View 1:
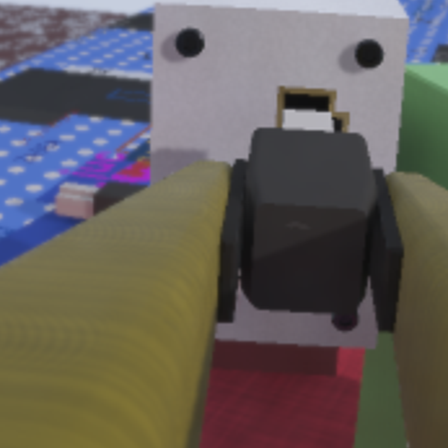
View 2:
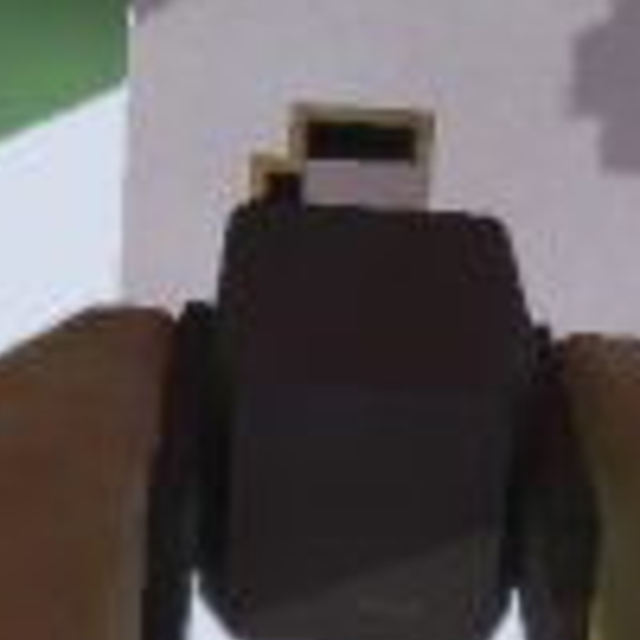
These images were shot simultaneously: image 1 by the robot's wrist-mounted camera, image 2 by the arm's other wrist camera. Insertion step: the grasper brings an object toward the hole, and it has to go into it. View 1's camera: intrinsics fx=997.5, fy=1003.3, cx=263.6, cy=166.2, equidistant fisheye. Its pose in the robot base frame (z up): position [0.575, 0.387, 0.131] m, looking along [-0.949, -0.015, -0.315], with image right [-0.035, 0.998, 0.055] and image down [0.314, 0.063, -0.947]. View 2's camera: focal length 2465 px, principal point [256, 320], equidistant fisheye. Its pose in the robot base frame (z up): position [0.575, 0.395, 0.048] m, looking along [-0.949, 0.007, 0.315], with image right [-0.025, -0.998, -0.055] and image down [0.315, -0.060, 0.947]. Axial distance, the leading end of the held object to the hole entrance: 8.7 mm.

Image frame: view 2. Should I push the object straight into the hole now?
Yes. It's lined up and straight, so guide it straight in.
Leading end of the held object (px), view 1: [304, 150]
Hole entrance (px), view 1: [304, 132]
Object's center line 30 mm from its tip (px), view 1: [306, 230]
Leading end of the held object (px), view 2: [357, 259]
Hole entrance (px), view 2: [355, 217]
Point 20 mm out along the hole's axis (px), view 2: [360, 321]
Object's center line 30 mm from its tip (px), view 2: [363, 451]
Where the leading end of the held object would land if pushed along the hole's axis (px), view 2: [355, 217]
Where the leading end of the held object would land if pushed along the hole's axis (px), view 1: [304, 132]
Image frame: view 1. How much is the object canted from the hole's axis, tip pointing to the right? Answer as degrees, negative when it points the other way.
0
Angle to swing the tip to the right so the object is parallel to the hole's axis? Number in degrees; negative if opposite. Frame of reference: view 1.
0
